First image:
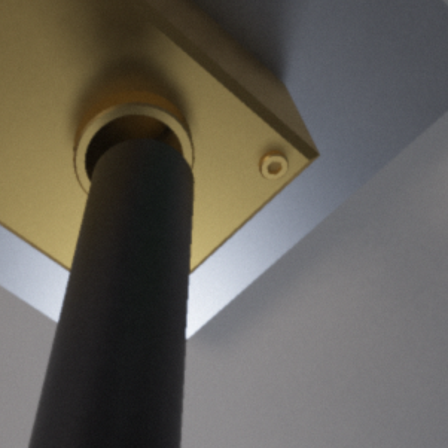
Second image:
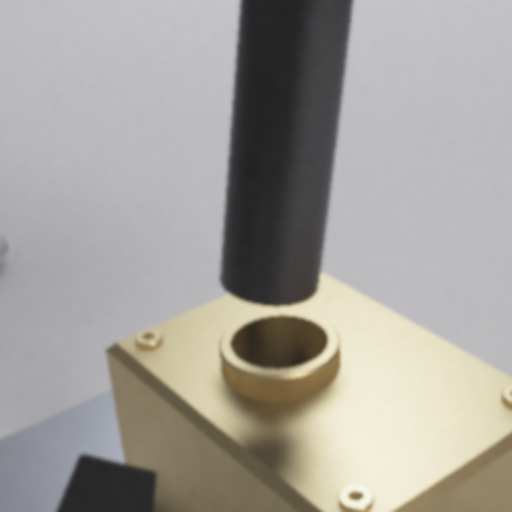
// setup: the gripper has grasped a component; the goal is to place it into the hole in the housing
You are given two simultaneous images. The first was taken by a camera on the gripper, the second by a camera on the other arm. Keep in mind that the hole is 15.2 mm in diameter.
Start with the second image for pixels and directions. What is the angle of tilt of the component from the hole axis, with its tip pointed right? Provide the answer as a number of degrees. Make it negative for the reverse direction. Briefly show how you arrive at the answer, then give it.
Tip at [269, 281]
30 mm back along its center line: [288, 80]
If it were straight, that would be at [258, 81]
The difference has a component of 30.8 px right
At about 7.65 px/mm, that's 30.8 / 7.65 = 4.0 mm
Its back end leans asin(4.0 / 30) = 8° that way, so its tip points left
Answer: -8
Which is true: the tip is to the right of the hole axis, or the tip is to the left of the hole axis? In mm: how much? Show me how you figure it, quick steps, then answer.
Tip at [269, 281], hole at [279, 340]
Gap along the axis ≈ 11.4 mm
Pushed straight in, it lands at [272, 347]
Its miss has a component of 6.9 px left
Scale that way ≈ 6.62 px/mm
Offset = 6.9 / 6.62 = 1.0 mm
Answer: left, 1.0 mm
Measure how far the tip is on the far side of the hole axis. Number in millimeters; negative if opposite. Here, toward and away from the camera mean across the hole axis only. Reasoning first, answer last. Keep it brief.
The second image: tip at [269, 281], hole at [279, 340]
The first image: tip at [142, 185], hole at [133, 161]
Let g be the gap along the axis, d the offset away from the second image's camera, and s the offset to the right in the second image
s ≈ -1.0 mm
In the second image it looks 8.6 mm out along the axis: 0.84 g + 0.55 d = 8.6
In the first image it looks 3.5 mm out along the axis: 0.44 g + 0.89 d + 0.09 s = 3.5
Solving: g = 11.2 mm, d = -1.5 mm
Answer: -1.5
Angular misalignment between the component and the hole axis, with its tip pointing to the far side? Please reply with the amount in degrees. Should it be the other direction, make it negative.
-1
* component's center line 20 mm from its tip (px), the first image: [130, 268]
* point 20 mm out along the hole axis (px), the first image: [141, 228]
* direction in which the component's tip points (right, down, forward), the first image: [0.14, -0.65, 0.75]
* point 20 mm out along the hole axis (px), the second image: [273, 222]
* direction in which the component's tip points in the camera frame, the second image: [-0.08, 0.87, 0.48]
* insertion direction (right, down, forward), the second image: [0.05, 0.87, 0.49]
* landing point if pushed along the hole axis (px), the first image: [138, 150]
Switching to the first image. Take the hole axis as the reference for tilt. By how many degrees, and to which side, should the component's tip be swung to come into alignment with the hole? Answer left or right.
8 degrees, left
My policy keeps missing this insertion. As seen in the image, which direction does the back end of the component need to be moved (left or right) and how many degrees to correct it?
Right, 8 degrees
